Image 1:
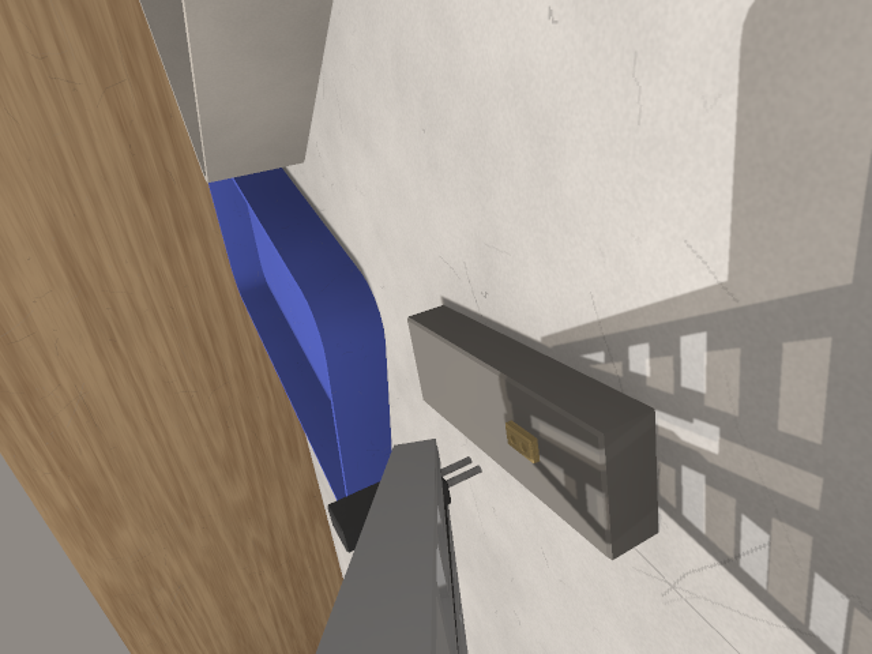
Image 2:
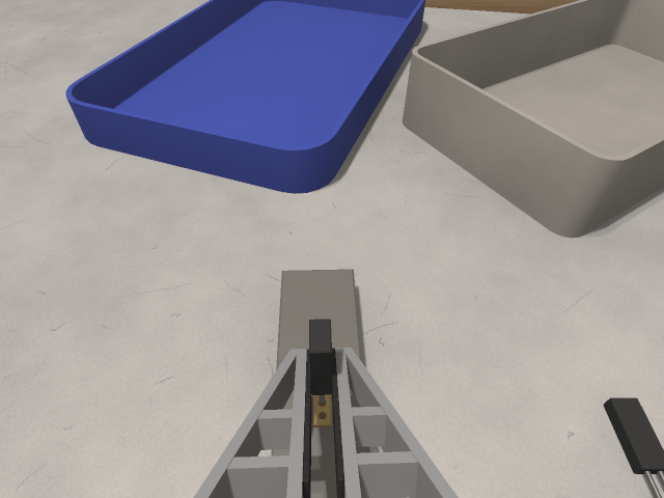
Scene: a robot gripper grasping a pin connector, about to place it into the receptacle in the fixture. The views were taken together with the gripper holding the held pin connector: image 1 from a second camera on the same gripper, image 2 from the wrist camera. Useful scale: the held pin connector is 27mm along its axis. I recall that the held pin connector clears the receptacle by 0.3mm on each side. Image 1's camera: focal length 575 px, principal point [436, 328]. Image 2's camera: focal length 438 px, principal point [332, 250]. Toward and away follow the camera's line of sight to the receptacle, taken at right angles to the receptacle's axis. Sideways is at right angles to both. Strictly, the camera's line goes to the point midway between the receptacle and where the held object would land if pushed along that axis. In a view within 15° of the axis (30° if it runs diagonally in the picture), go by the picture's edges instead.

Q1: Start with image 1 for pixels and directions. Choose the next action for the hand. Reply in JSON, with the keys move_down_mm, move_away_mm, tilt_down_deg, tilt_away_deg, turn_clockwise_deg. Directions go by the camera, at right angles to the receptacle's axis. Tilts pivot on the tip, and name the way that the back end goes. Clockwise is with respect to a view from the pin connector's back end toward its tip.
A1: {"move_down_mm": -0.1, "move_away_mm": 0.2, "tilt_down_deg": 0, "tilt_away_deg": 0, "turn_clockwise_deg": 0}
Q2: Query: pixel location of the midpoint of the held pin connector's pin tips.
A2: [475, 464]
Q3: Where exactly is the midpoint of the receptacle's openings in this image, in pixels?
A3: [517, 443]
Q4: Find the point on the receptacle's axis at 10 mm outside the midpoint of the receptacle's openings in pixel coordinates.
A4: [472, 464]
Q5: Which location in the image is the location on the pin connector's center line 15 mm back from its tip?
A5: [400, 498]
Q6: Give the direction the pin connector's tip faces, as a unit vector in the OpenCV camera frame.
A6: [0.88, -0.31, 0.37]
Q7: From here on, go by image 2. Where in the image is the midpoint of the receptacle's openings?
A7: [322, 408]
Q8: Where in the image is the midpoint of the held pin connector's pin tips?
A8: [322, 393]
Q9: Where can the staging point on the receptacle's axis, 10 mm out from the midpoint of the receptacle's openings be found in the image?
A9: [321, 391]
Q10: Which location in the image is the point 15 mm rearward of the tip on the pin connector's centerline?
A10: [321, 363]
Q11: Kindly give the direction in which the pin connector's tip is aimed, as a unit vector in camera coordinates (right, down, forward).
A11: [0.00, 0.68, 0.73]
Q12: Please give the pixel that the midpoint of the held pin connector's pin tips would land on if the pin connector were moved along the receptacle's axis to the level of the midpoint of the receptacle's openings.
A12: [322, 409]
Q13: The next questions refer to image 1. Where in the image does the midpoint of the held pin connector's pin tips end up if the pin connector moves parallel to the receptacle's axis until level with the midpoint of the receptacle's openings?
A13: [518, 444]
